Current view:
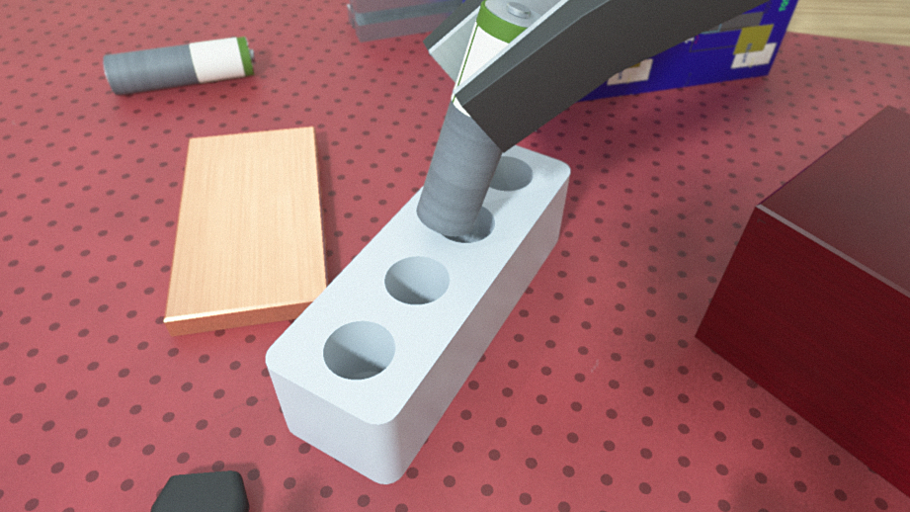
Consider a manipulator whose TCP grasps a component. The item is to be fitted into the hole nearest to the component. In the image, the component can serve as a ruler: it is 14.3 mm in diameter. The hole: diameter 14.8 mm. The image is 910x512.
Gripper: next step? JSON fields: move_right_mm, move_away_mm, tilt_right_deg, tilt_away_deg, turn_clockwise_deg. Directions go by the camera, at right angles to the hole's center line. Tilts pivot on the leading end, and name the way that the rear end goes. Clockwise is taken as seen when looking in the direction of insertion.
{"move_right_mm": 4.9, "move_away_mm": 4.0, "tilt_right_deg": -16, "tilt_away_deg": -8, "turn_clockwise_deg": 0}
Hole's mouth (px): (465, 221)
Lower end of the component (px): (444, 218)
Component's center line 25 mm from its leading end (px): (477, 126)
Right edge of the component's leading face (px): (473, 225)
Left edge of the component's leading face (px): (415, 211)
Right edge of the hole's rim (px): (495, 222)
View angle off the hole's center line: 47°
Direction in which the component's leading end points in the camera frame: [-0.30, 0.75, 0.59]
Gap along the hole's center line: 4.8 mm
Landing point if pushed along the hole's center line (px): (444, 232)
